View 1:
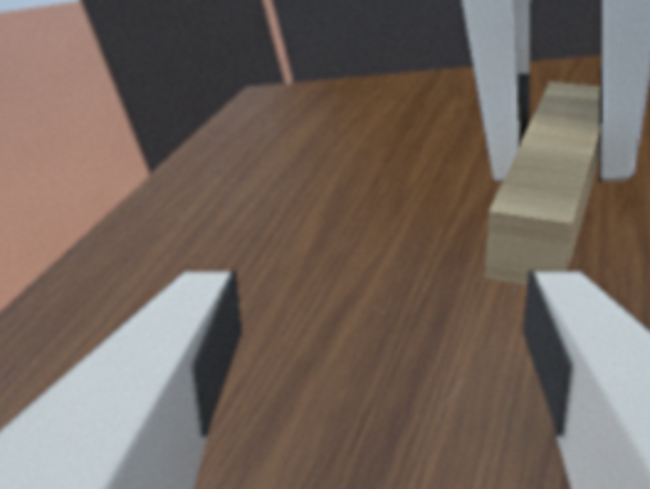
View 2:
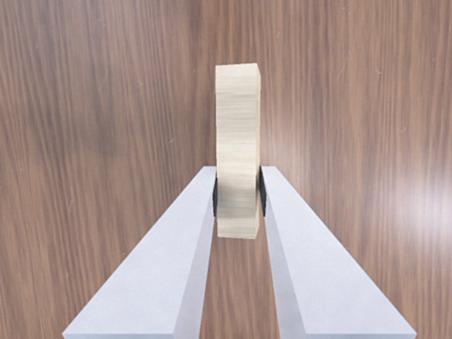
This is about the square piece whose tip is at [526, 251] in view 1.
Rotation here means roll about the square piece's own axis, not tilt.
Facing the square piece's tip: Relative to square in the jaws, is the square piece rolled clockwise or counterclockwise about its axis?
Clockwise

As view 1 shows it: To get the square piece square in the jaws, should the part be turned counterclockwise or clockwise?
Counterclockwise

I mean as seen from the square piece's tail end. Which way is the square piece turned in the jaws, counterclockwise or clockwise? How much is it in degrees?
10.0° counterclockwise
